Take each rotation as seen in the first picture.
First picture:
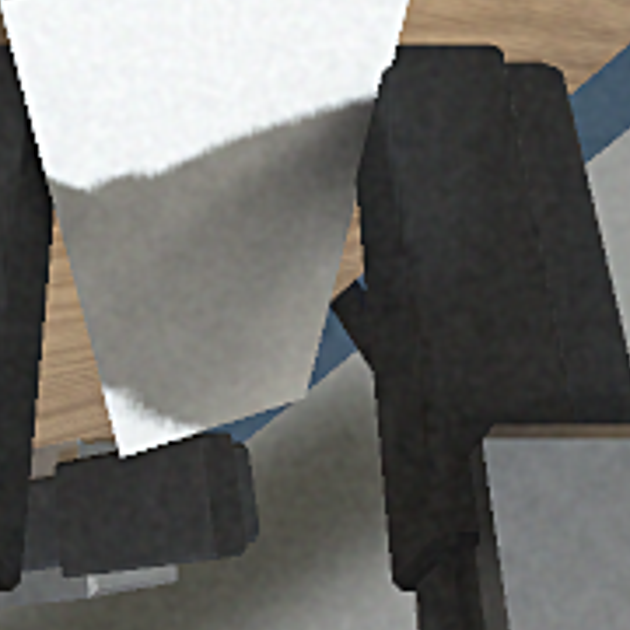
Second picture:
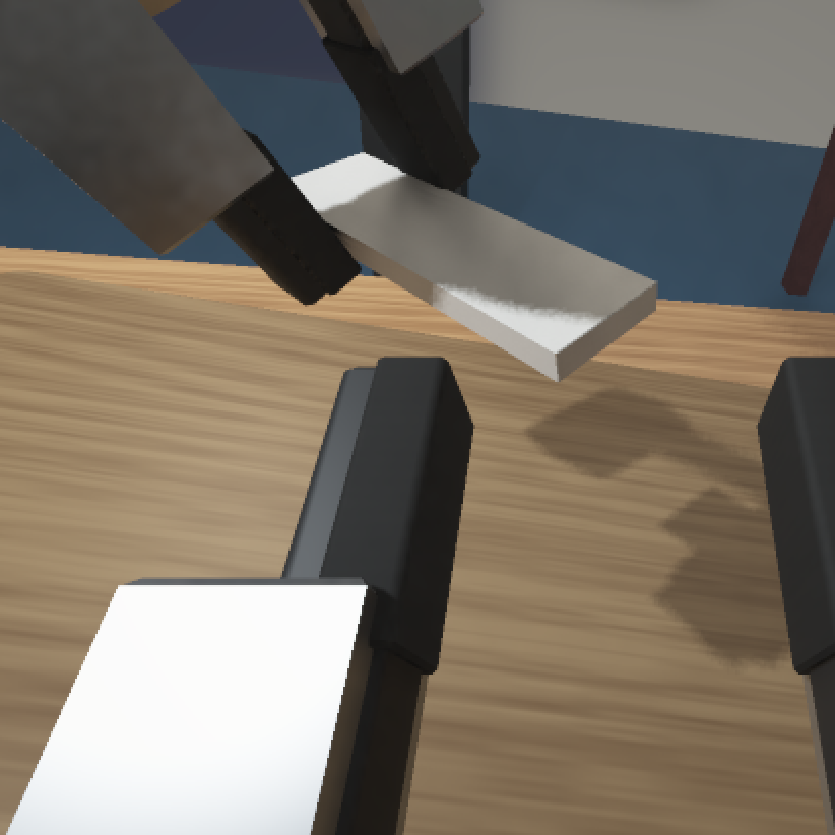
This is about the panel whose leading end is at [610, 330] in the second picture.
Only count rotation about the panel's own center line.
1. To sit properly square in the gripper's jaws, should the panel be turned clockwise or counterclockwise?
clockwise
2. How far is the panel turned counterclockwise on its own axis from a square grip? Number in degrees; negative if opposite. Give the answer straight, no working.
17
